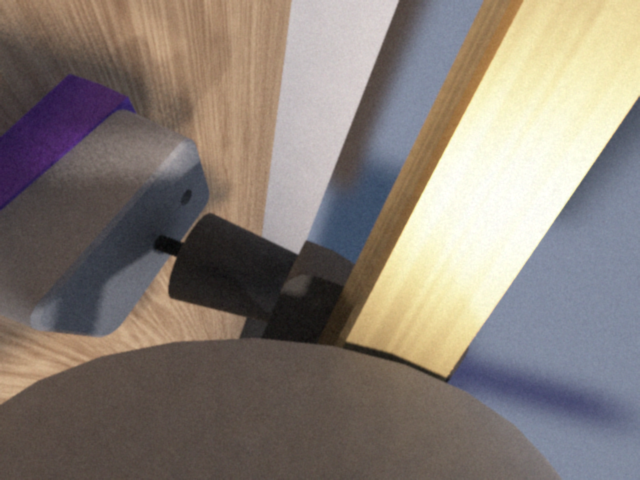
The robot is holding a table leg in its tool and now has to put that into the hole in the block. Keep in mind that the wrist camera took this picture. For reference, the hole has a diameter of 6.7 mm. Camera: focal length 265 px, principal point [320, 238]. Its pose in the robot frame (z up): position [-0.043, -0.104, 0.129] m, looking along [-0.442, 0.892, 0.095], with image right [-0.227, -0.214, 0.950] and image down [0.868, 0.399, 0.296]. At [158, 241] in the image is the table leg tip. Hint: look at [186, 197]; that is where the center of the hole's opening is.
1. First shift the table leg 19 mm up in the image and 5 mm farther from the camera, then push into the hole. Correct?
No. Tilt the table leg's rear end 3° down in the image and 4° closer to the camera, pivoting on its tip. Then make that move, and slide it straight in.
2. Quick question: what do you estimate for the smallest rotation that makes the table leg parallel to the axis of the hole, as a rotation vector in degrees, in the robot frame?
[3, 5, 0]
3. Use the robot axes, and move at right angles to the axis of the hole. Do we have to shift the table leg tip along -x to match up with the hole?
yes
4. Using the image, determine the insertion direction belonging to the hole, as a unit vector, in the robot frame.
[-0.13, 0.00, -0.99]
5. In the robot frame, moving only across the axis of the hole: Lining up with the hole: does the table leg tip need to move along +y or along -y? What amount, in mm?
-y, 1 mm
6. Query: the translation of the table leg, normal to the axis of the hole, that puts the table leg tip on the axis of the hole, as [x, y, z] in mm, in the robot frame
[-19.1, -0.5, 2.5]
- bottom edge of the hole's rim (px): [182, 205]
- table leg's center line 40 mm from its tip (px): [267, 281]
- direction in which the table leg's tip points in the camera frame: [-0.92, -0.36, -0.12]
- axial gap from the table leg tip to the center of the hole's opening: 1 mm
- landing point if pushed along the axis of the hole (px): [154, 240]
